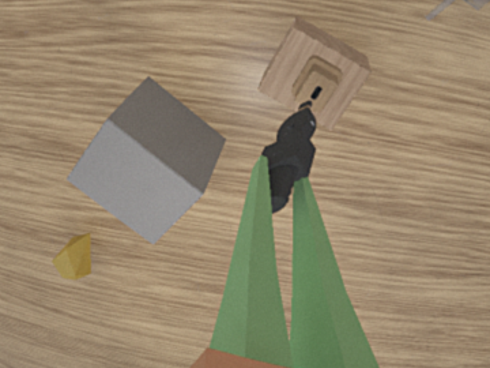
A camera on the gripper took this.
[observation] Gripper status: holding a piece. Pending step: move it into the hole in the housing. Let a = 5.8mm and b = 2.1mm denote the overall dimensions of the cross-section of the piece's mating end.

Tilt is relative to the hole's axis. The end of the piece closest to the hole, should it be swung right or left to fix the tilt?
It should be swung left.

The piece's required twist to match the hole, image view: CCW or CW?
CCW

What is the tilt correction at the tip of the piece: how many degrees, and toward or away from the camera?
4° away from the camera

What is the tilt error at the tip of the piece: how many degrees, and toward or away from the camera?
4° toward the camera

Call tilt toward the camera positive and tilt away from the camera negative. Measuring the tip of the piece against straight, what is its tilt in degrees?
+4°

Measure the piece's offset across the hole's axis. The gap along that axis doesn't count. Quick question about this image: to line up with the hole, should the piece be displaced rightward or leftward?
It should be displaced rightward.

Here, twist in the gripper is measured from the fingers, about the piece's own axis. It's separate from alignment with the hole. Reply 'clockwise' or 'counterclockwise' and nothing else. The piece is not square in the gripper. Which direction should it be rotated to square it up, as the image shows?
counterclockwise

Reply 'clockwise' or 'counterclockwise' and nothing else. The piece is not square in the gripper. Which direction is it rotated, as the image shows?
clockwise
